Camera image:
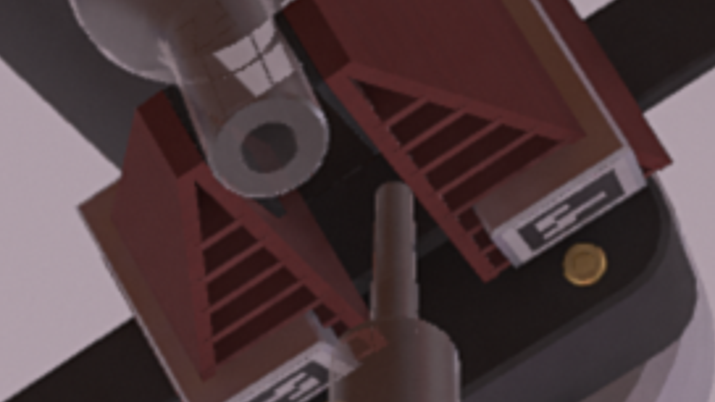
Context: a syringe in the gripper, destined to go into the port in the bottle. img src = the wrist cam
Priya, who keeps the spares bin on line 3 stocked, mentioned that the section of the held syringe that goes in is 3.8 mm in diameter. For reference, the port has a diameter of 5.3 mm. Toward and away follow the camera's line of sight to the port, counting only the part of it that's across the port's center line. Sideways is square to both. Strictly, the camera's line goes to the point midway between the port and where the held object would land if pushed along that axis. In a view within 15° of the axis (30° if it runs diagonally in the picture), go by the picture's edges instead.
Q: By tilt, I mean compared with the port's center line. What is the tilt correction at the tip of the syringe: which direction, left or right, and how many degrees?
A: Left, 16°
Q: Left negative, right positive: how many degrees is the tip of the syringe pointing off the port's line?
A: 16°
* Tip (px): [394, 196]
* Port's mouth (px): [269, 148]
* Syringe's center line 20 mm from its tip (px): [394, 357]
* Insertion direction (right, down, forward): [-0.23, -0.69, 0.68]
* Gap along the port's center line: 9.8 mm
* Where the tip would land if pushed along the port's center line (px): [362, 131]
